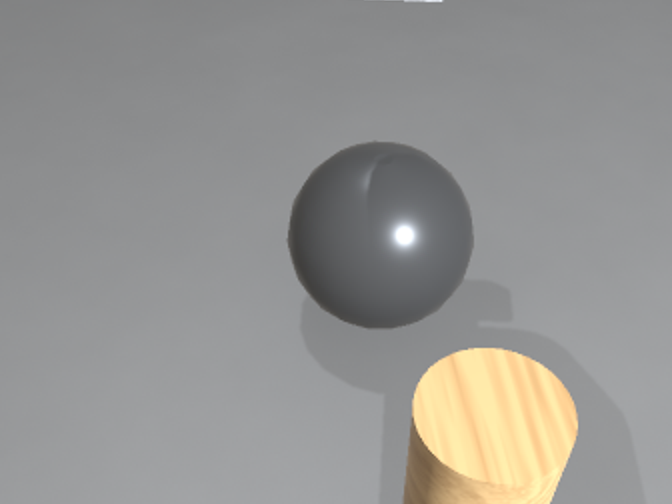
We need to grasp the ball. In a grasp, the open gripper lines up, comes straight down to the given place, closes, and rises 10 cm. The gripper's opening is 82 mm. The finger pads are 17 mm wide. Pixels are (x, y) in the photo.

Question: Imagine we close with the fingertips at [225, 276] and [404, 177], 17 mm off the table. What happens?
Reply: A finger catches its edge, and pushes it aside.
